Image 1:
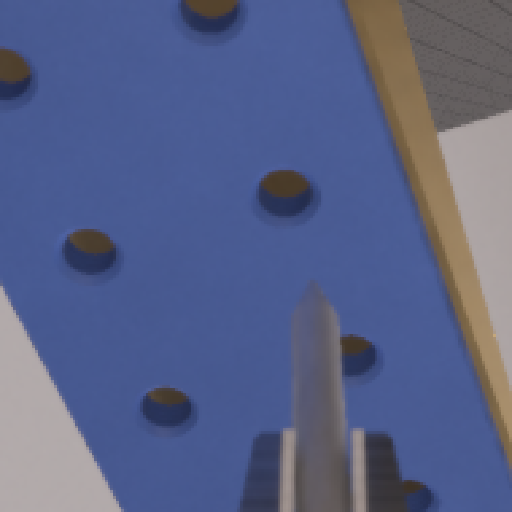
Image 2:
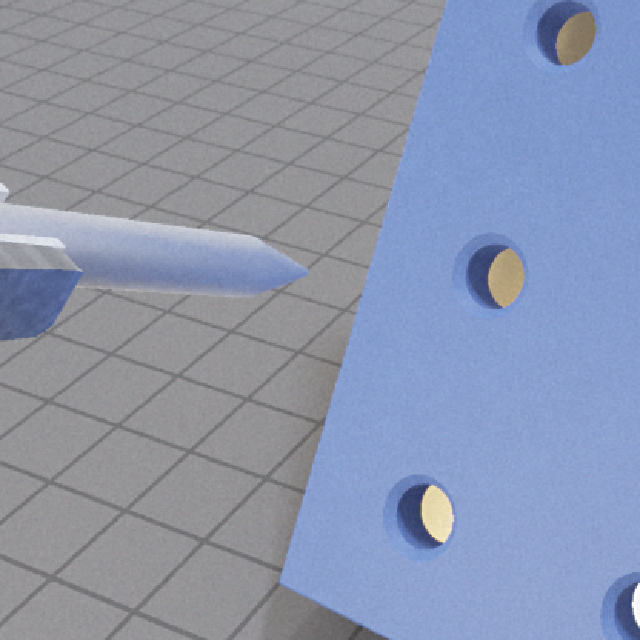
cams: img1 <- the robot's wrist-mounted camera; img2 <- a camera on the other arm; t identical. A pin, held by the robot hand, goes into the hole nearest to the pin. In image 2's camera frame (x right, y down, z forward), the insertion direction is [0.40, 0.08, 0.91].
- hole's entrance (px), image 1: (284, 197)
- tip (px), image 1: (312, 282)
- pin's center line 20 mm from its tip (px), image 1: (317, 384)
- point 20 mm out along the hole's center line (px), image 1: (282, 279)
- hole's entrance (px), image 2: (489, 276)
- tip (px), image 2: (304, 272)
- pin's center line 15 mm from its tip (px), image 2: (189, 261)
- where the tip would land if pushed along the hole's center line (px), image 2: (449, 284)
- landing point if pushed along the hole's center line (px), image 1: (311, 173)
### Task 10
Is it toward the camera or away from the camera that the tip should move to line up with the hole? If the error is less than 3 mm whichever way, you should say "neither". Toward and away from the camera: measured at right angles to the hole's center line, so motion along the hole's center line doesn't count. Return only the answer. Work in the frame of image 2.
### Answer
toward
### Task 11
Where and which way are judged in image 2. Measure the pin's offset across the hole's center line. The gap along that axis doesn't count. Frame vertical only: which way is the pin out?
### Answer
Toward the bottom
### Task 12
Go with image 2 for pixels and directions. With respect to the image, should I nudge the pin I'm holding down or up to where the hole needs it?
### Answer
up
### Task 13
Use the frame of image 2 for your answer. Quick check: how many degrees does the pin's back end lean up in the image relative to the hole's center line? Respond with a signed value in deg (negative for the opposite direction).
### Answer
1
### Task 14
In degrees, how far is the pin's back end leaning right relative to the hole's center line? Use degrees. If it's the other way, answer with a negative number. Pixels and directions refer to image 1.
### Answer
1
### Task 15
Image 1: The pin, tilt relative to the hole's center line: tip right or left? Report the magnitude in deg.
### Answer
1 degree left
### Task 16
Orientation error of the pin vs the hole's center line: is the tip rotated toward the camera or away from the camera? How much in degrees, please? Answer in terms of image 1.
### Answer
0 degrees
